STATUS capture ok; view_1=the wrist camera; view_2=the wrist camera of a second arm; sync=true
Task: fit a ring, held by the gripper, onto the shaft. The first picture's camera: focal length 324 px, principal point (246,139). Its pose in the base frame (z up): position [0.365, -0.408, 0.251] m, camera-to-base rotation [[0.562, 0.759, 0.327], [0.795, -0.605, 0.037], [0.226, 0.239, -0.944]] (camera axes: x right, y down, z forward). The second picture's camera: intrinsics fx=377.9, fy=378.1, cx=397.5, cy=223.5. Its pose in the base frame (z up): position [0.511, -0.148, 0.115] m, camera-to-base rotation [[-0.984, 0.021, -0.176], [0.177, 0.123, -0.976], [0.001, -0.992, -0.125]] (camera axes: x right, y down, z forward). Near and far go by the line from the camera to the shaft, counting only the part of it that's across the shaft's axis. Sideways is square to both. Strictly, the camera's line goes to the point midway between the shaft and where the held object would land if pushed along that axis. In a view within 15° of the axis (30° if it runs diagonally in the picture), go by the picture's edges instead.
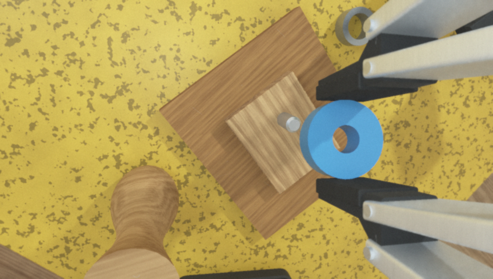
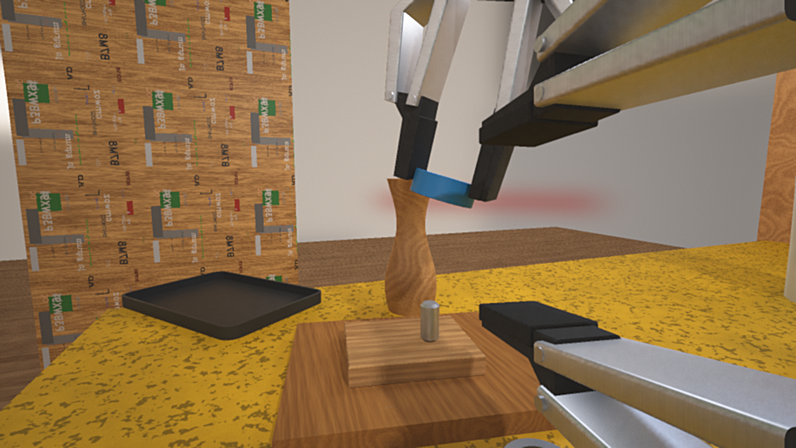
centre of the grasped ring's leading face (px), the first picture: (334,139)
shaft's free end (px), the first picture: (294,125)
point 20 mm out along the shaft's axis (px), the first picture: (305,131)
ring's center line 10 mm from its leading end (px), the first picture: (343,139)
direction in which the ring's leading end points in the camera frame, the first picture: [-0.14, 0.03, 0.99]
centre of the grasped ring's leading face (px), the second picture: (440,198)
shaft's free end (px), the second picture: (429,302)
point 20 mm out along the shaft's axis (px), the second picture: (430,270)
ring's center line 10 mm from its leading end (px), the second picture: (445,182)
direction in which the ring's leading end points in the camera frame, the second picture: [-0.28, 0.95, 0.16]
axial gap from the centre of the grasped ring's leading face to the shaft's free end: 64 mm
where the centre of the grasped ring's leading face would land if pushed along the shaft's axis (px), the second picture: (439,302)
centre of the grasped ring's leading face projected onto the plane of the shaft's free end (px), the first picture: (291,118)

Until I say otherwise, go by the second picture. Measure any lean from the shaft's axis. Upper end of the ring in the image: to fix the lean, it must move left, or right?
left

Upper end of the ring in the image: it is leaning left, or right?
right

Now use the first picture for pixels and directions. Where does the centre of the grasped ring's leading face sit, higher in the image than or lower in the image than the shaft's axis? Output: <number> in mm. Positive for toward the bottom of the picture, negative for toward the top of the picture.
-3

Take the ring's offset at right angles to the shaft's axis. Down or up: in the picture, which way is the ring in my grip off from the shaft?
up
